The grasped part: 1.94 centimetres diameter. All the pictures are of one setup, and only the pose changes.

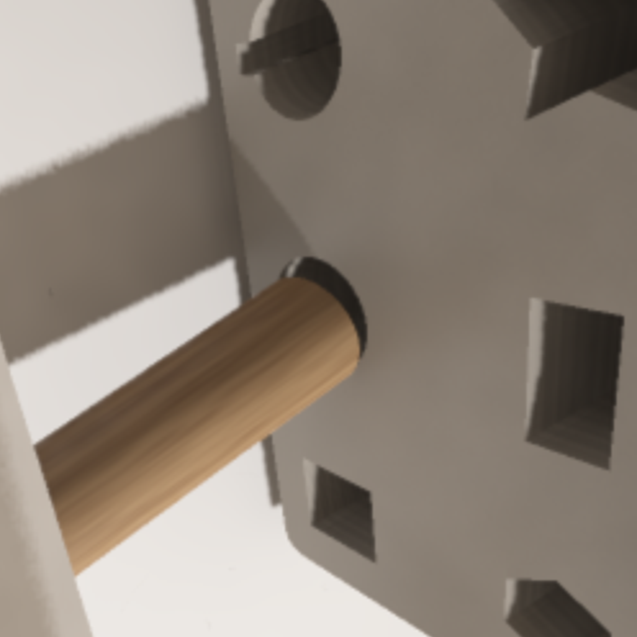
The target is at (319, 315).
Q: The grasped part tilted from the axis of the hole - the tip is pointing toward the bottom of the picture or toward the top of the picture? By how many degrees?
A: 7 degrees up
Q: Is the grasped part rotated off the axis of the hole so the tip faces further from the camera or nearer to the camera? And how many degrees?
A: 1 degree further
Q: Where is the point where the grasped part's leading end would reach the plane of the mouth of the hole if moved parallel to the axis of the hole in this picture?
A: (319, 325)

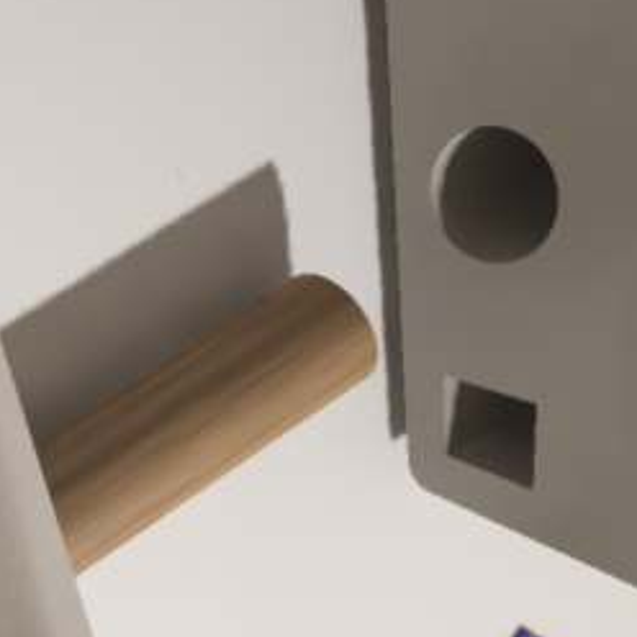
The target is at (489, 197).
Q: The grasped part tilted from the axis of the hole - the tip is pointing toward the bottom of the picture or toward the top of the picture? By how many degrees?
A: 6 degrees up
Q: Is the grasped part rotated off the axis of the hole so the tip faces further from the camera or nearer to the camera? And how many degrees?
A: 4 degrees nearer
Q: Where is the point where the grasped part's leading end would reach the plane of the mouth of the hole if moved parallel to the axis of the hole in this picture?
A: (430, 276)

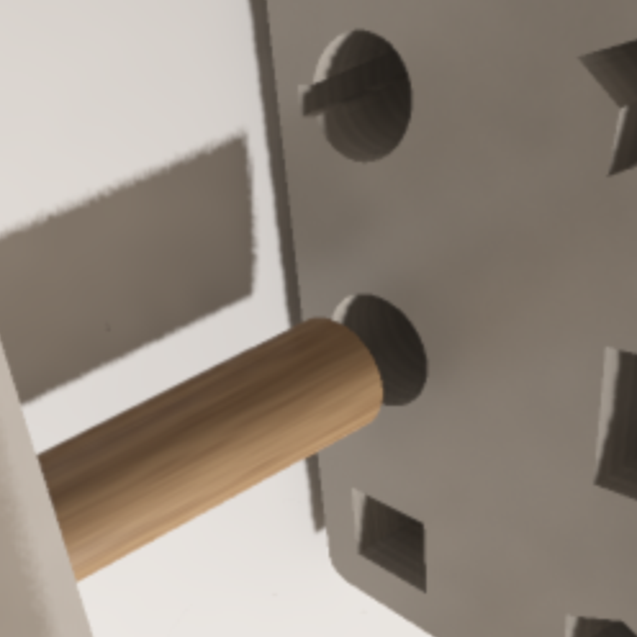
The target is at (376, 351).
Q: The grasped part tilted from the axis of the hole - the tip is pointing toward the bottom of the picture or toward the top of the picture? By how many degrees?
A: 0 degrees
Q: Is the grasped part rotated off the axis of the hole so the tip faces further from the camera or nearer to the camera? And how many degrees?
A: 0 degrees
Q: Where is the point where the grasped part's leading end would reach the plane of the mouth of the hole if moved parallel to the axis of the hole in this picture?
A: (376, 351)

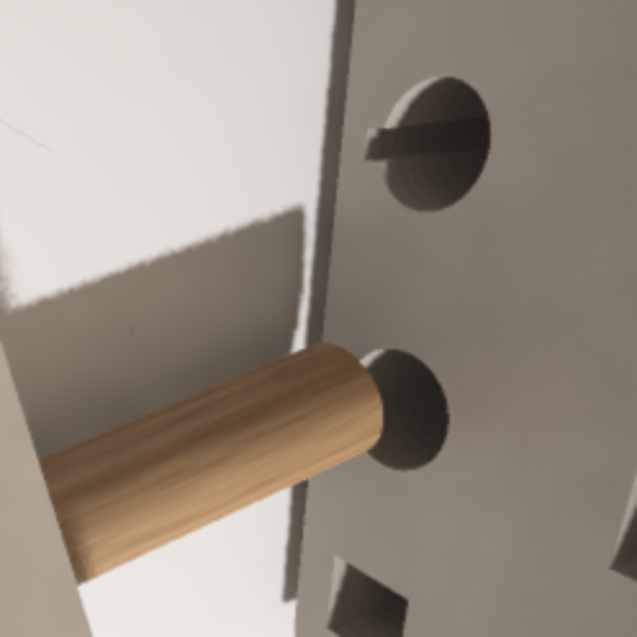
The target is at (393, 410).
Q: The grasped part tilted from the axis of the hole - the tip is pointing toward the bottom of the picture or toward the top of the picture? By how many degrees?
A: 8 degrees up
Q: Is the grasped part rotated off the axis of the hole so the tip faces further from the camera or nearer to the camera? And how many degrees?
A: 5 degrees nearer
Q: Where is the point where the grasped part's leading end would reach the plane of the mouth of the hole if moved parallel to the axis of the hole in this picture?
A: (363, 391)

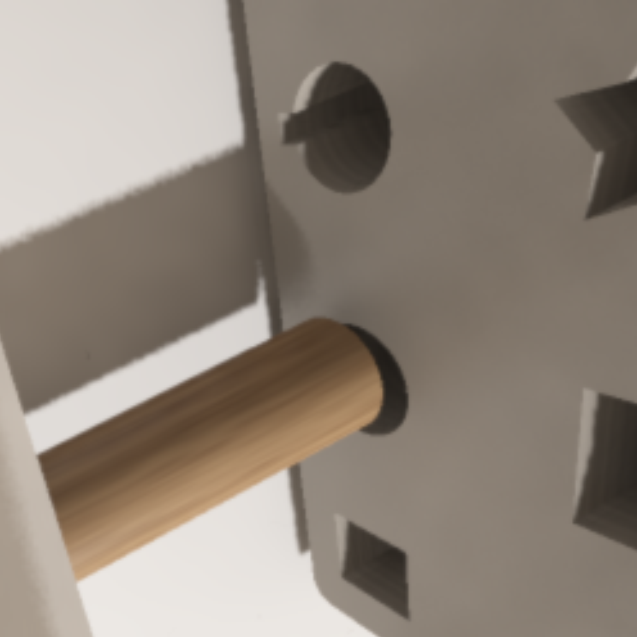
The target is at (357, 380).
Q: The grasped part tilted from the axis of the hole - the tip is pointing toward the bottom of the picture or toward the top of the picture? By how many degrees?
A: 0 degrees
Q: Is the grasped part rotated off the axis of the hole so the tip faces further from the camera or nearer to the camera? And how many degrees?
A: 0 degrees
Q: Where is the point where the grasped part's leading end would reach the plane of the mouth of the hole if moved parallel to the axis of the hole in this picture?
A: (350, 364)

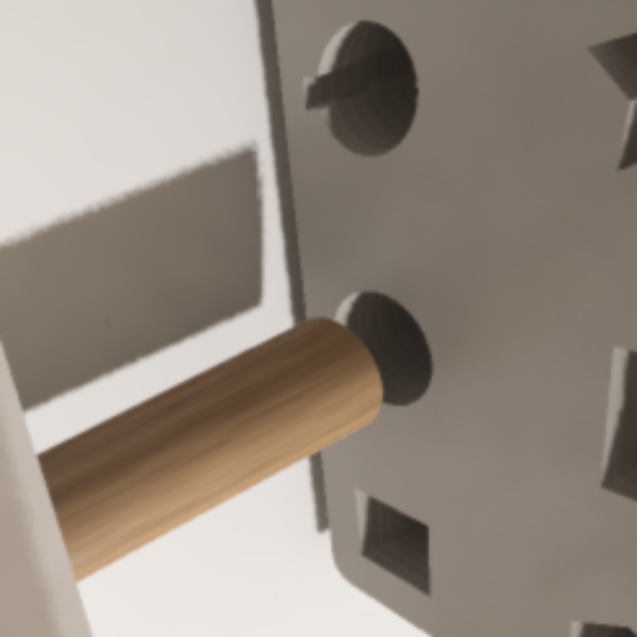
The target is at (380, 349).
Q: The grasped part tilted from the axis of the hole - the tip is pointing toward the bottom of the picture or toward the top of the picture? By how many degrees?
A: 1 degree up
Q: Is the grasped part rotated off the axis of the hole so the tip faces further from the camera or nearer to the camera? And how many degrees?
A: 1 degree further
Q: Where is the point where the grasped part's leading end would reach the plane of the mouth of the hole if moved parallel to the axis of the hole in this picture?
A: (372, 353)

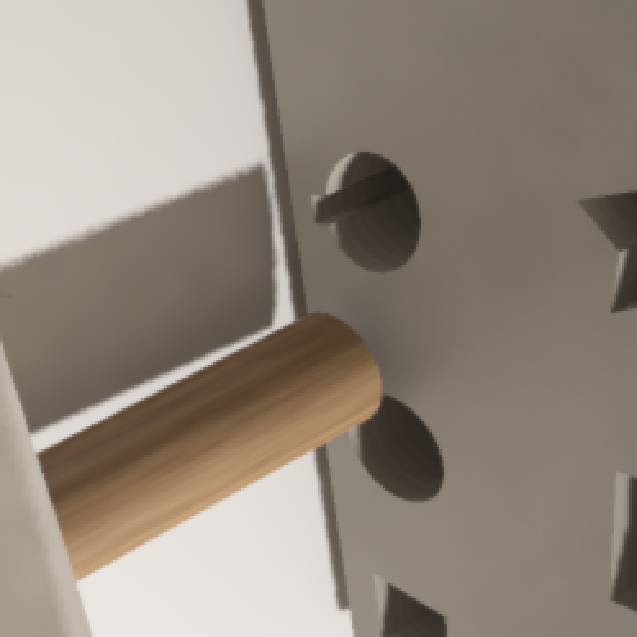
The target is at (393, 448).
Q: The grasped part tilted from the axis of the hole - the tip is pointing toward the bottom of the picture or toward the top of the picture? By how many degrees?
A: 2 degrees up
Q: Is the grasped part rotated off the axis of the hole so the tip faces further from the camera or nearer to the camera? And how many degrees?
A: 1 degree further
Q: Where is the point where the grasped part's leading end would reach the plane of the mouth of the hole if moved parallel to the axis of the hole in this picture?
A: (360, 355)

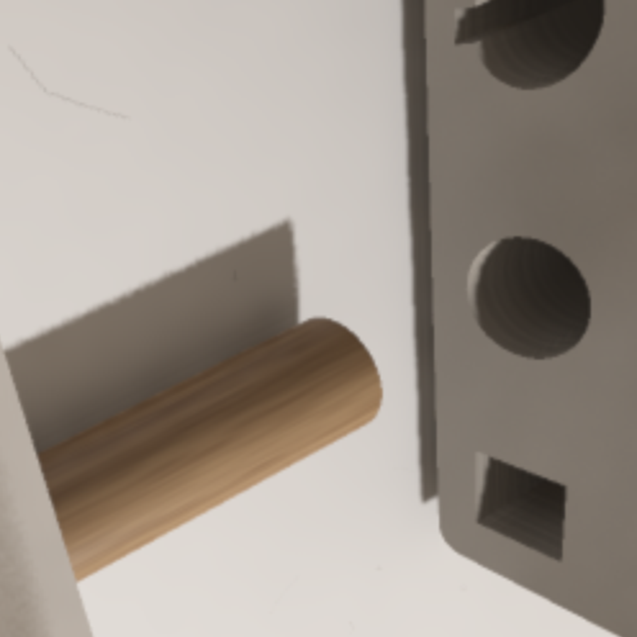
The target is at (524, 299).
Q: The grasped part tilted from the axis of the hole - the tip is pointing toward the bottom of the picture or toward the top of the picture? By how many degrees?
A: 0 degrees
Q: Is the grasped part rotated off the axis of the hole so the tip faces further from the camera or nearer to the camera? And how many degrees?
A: 0 degrees
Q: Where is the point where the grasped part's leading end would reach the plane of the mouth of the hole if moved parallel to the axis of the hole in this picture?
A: (456, 309)
